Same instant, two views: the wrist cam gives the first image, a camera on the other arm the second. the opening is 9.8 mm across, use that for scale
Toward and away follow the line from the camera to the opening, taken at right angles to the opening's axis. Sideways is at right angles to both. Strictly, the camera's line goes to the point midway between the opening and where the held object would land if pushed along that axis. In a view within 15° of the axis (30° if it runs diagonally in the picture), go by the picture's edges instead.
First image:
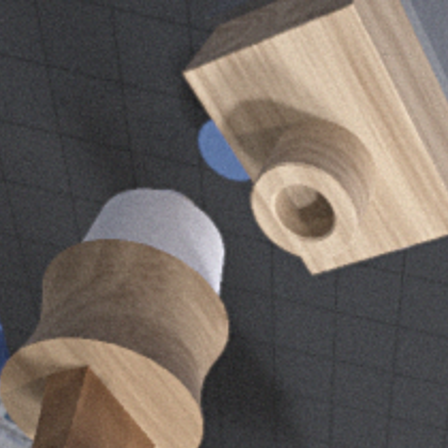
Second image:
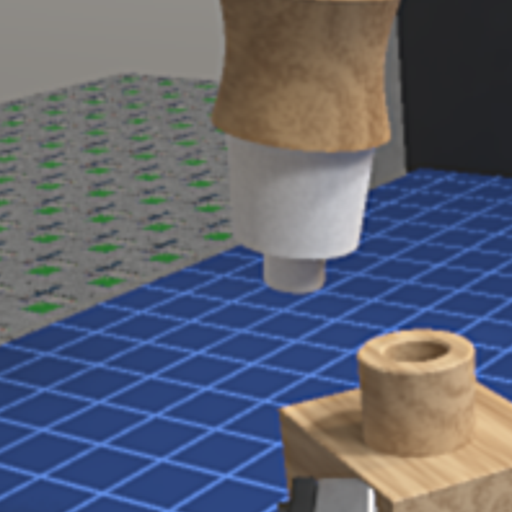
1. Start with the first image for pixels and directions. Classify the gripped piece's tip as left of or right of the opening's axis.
Left
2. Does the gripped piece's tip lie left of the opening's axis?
Yes
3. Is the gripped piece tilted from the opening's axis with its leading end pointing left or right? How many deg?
Left, 8.6°
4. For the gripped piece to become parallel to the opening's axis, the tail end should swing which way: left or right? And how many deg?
Left, 8.6°
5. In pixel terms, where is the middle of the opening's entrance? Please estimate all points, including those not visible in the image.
(303, 213)
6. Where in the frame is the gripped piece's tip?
(171, 213)
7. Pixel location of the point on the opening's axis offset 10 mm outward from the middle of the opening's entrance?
(285, 248)
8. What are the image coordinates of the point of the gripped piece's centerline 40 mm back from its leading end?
(107, 399)
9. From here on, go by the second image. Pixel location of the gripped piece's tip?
(293, 282)
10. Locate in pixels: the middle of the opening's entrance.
(415, 349)
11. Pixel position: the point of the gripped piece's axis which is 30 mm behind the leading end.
(304, 75)
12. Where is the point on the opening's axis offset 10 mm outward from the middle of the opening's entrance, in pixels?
(411, 285)
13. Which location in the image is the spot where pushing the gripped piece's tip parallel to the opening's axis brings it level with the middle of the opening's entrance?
(300, 347)
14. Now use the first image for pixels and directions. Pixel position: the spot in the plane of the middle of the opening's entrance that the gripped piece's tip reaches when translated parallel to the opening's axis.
(194, 178)
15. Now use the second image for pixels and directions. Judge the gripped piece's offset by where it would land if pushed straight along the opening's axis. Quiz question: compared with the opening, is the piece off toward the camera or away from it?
Away from it
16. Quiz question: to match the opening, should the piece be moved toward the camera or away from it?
Toward it
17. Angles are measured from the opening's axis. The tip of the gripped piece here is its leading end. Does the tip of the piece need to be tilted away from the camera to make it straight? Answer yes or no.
no
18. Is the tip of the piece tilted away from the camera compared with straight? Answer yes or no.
yes
